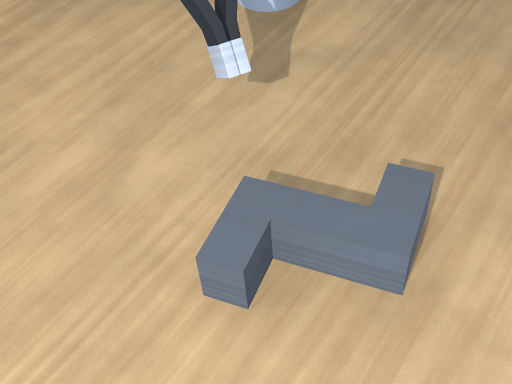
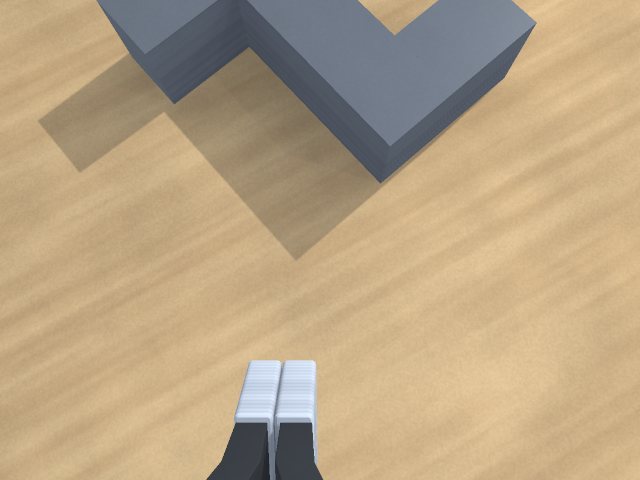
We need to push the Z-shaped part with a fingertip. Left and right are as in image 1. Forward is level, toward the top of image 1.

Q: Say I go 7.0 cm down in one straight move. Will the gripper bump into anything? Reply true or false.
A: true
